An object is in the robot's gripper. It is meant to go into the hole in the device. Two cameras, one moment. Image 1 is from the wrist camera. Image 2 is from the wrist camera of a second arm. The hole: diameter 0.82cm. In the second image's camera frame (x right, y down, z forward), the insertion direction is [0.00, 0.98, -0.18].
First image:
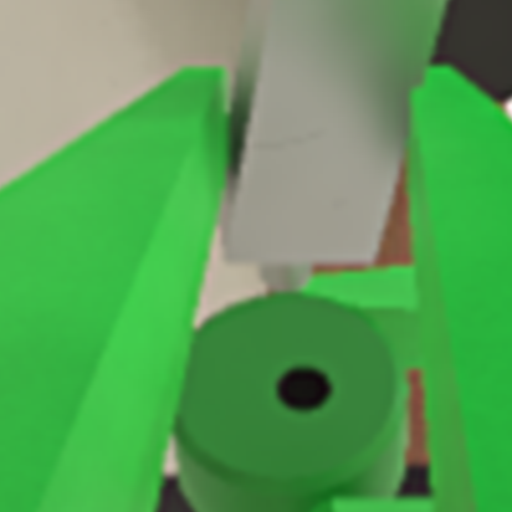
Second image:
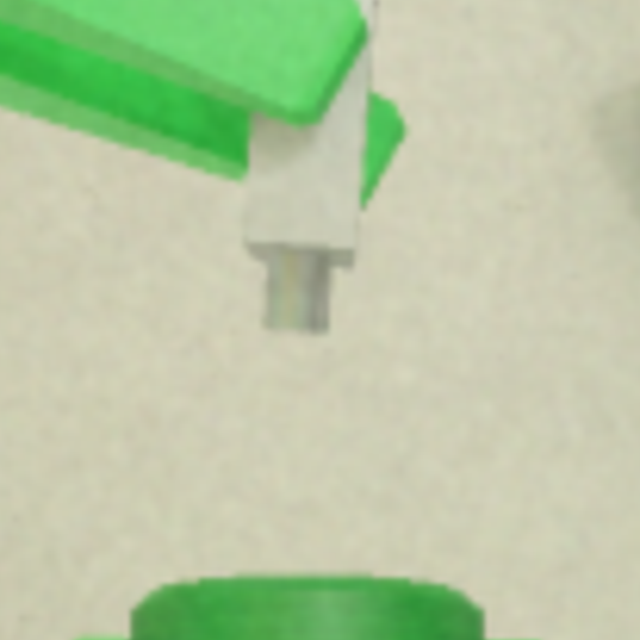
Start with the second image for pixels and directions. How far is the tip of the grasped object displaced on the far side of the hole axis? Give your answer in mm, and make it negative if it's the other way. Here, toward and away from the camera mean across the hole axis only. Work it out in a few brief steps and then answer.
The second image: tip at [294, 331], hole at [292, 593]
The first image: tip at [283, 274], hole at [303, 388]
Let g be the gap along the axis, d the offset away from the second image's camera, and s the offset to the right in the second image
s ≈ 0.0 mm
In the second image it looks 28.4 mm out along the axis: 0.99 g - 0.13 d = 28.4
In the first image it looks -1.9 mm across the axis (right is positive): -0.99 d - 0.14 s = -1.9
Solving: g = 28.9 mm, d = 1.9 mm
So: +1.9
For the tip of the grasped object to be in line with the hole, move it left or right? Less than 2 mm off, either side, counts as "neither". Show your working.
Tip at [294, 331], hole at [292, 593]
Gap along the axis ≈ 28.9 mm
Pushed straight in, it lands at [292, 595]
Its miss has a component of 0.4 px right
Scale that way ≈ 9.54 px/mm
Offset = 0.4 / 9.54 = 0.0 mm
So: neither
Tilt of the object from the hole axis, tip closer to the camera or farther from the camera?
Farther
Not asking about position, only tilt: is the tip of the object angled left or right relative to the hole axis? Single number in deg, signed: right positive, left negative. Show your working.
Tip at [294, 331]
20 mm back along its center line: [310, 150]
If it were straight, that would be at [296, 160]
The difference has a component of 13.4 px right
At about 9.04 px/mm, that's 13.4 / 9.04 = 1.5 mm
Its back end leans asin(1.5 / 20) = 4° that way, so its tip points left
So: -4
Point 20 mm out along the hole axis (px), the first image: [299, 311]
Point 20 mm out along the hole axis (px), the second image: [293, 406]
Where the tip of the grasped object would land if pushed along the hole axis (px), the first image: [290, 390]
